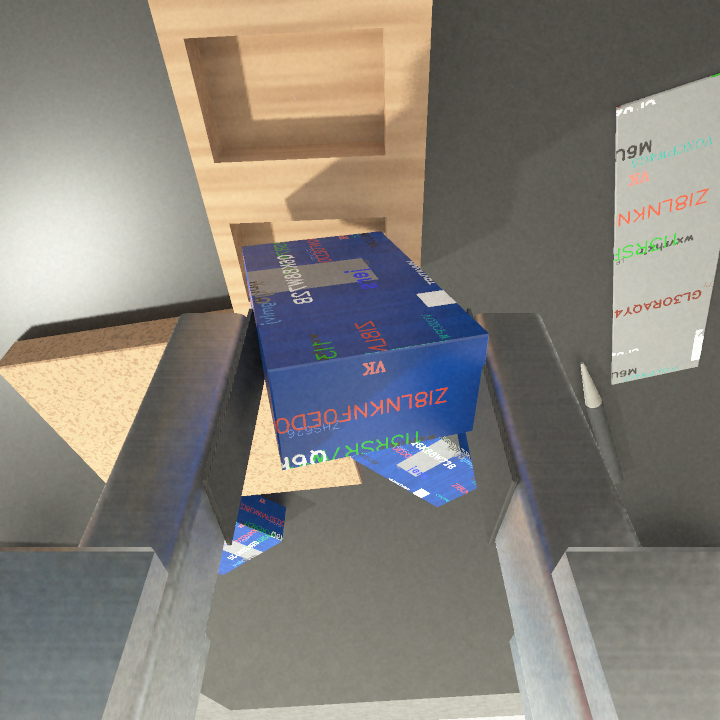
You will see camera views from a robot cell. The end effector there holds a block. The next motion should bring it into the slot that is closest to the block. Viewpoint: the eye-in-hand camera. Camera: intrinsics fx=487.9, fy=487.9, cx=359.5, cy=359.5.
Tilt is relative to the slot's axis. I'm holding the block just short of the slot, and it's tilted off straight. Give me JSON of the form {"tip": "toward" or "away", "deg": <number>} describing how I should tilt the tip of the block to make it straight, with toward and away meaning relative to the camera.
{"tip": "toward", "deg": 14}
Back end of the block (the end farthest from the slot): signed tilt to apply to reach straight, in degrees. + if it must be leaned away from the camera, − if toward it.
14°
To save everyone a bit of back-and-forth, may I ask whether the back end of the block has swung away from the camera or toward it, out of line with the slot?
Toward
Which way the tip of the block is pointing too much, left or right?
It points too much to the left.
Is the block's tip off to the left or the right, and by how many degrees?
The left, 13°
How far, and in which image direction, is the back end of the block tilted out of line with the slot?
13° to the right
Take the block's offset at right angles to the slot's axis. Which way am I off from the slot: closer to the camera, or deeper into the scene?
Closer to the camera.
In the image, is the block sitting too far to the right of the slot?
Yes
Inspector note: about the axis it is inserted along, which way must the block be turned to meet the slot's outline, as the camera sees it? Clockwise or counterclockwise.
counterclockwise
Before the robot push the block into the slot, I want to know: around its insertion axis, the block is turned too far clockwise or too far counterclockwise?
Too far clockwise
